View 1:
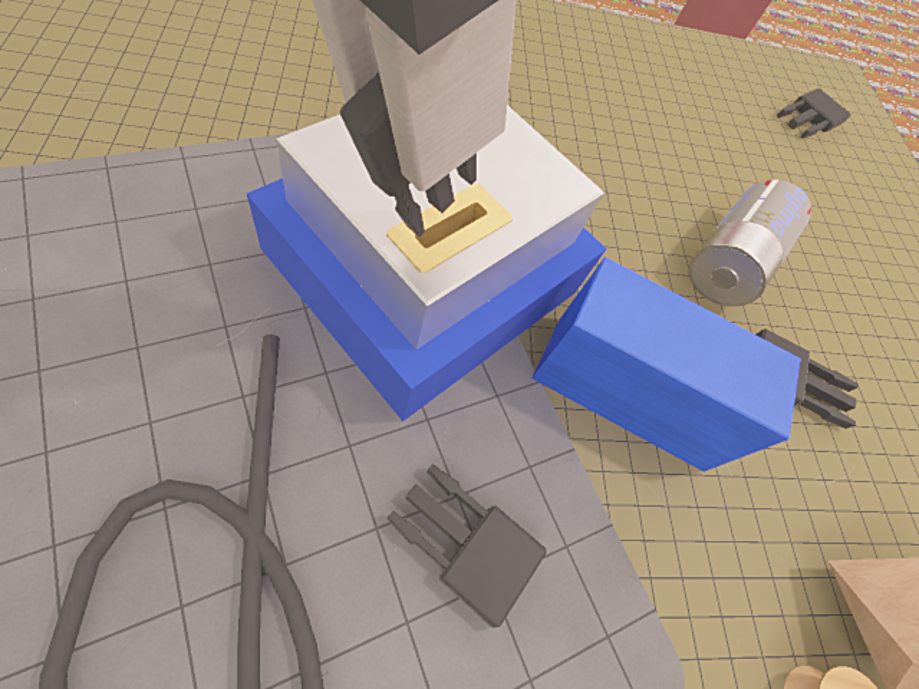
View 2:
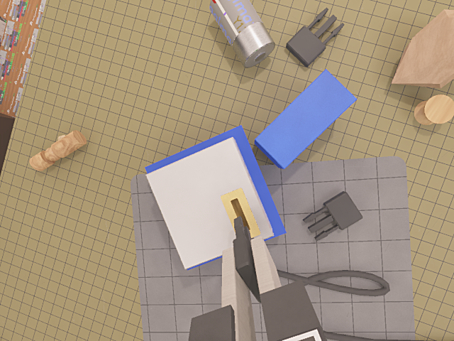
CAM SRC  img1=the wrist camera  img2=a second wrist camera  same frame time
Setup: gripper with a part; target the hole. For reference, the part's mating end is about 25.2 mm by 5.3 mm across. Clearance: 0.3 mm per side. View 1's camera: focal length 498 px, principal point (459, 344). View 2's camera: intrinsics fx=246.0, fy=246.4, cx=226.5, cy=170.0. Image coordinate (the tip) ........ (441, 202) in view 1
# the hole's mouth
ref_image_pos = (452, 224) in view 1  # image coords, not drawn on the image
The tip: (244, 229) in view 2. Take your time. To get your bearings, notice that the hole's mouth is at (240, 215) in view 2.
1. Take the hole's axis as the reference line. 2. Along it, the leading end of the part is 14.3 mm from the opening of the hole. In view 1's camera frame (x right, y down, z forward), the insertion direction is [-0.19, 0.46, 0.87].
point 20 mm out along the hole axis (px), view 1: (465, 174)
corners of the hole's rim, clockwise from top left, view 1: (413, 236), (476, 201), (489, 213), (425, 249)
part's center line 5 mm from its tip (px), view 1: (439, 192)
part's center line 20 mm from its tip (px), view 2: (248, 249)
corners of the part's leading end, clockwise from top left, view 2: (233, 219), (240, 215), (255, 239), (248, 243)
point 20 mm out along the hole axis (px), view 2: (238, 221)
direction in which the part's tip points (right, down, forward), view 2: [-0.04, -0.37, 0.93]
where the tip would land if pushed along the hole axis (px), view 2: (245, 224)
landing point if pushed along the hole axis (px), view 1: (434, 236)
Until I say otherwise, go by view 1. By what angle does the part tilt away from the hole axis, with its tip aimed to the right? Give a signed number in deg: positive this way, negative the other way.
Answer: 13
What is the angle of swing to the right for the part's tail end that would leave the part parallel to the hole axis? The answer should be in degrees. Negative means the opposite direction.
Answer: 13
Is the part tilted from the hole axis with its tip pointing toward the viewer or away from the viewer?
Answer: away
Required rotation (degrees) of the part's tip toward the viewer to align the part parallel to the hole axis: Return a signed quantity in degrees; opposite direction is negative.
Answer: 17
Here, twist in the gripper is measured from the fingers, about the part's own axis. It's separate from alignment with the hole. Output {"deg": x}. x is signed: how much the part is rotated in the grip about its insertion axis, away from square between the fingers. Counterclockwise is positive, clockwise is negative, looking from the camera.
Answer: {"deg": 5}
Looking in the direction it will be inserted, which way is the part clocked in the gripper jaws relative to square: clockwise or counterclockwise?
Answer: Counterclockwise
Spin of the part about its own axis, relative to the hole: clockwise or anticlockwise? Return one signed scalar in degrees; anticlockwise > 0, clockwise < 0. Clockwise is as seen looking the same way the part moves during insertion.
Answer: 5
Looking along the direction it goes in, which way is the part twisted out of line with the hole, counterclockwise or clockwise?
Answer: It's twisted 5° counterclockwise out of line.
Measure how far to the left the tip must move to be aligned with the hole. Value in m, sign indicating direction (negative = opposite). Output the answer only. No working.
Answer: -0.004
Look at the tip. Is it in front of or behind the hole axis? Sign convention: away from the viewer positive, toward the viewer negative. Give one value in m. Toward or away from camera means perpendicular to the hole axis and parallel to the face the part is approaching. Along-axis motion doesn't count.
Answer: -0.006
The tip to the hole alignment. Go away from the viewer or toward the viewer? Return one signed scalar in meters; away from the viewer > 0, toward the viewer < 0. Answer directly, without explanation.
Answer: 0.006
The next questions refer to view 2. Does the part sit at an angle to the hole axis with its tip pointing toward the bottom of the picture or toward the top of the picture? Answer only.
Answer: up
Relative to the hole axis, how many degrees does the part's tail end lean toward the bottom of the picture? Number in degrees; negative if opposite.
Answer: 20
